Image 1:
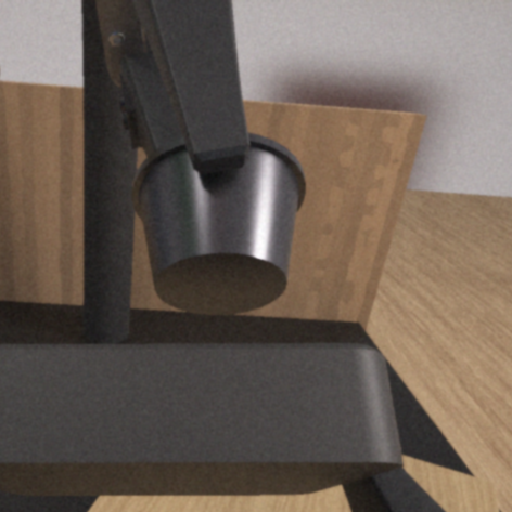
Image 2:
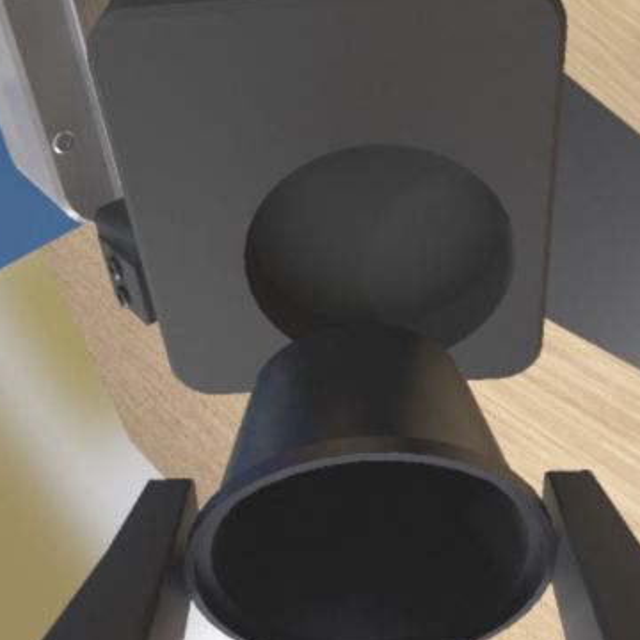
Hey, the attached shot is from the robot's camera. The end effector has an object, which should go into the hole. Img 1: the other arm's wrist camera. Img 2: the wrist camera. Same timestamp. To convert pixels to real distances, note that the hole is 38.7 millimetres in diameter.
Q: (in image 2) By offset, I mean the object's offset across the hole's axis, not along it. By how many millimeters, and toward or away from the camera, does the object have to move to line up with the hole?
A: 5 mm toward the camera.
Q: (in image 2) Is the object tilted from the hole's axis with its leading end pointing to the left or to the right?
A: left
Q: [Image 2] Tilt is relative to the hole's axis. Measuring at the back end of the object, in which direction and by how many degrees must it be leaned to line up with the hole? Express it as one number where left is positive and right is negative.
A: +2°
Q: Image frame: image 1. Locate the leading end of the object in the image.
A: (219, 287)
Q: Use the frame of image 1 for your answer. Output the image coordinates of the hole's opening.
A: (199, 400)
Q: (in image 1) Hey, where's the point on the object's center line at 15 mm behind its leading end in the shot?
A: (218, 226)
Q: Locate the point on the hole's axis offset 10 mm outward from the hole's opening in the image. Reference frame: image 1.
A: (197, 351)
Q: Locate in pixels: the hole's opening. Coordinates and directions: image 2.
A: (379, 264)
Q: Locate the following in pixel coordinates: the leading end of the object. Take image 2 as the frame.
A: (359, 404)
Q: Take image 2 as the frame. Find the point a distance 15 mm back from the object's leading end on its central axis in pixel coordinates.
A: (366, 502)
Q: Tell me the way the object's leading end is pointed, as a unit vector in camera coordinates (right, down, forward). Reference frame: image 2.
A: [-0.04, -0.62, 0.78]
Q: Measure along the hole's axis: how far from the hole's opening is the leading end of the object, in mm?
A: 23 mm
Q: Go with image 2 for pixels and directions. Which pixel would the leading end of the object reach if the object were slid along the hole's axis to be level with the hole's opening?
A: (357, 292)
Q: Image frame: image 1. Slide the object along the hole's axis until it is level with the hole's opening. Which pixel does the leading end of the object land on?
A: (225, 395)
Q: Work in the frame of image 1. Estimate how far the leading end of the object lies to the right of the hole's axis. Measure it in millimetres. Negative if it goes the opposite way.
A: 5
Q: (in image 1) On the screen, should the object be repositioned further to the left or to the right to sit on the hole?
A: It should be repositioned further to the left.
